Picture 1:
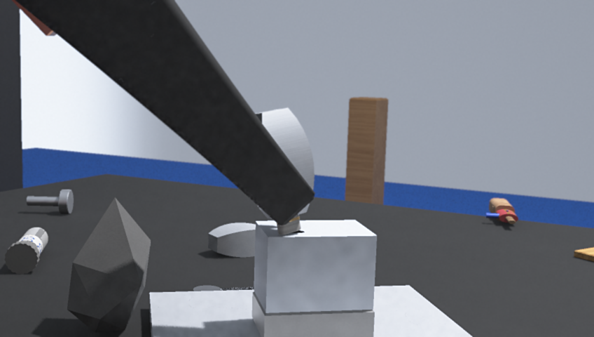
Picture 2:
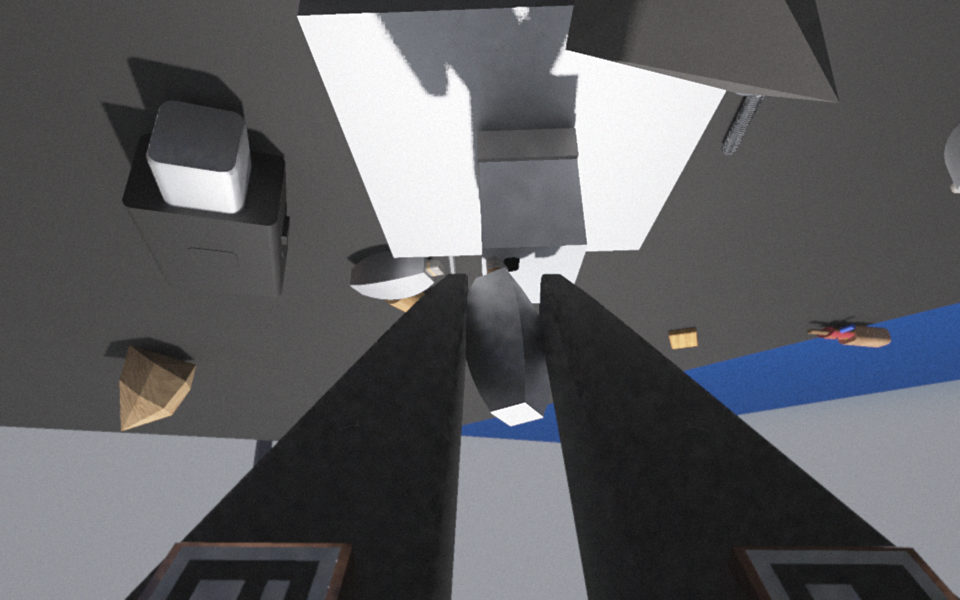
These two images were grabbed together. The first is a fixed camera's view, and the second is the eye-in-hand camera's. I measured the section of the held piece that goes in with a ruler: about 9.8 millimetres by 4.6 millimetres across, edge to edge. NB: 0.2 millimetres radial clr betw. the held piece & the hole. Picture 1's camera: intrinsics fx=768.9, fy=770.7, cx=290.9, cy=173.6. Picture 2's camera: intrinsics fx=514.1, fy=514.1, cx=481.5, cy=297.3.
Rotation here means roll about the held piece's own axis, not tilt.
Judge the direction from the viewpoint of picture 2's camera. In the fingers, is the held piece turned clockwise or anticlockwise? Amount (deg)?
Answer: 27 degrees anticlockwise

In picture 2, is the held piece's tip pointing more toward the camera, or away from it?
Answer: away
